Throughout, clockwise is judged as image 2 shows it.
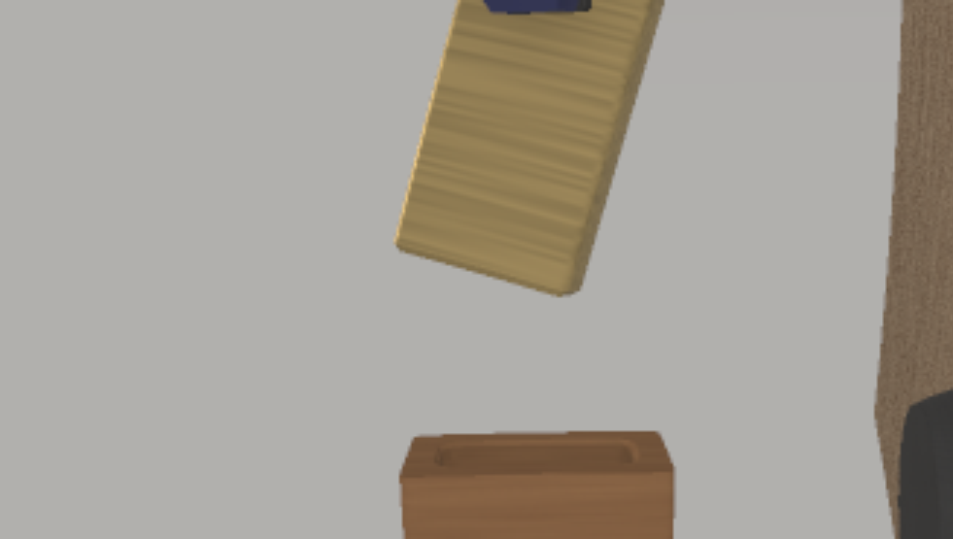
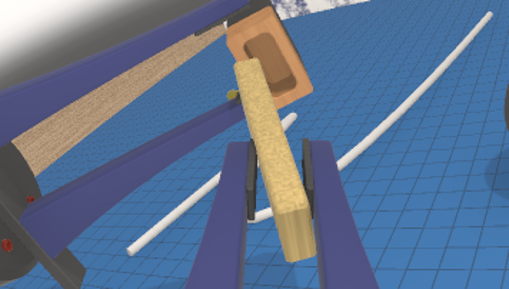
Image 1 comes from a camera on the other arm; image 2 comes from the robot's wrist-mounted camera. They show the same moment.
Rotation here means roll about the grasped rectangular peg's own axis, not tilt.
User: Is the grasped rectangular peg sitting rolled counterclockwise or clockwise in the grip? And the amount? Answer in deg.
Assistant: counterclockwise, 7°
